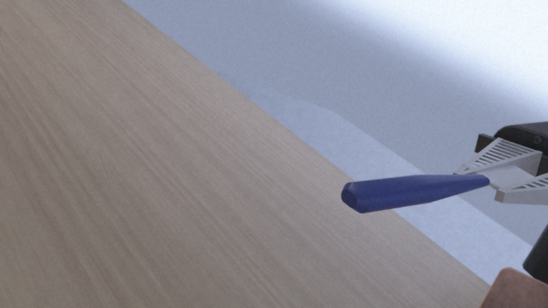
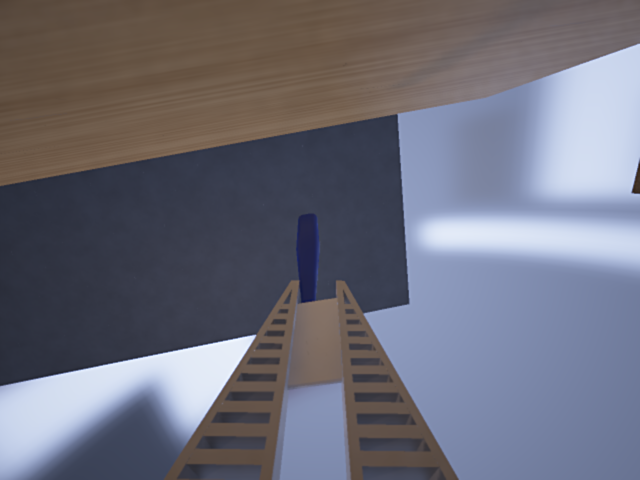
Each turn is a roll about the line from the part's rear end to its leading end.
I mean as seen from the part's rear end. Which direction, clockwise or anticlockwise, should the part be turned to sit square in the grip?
clockwise
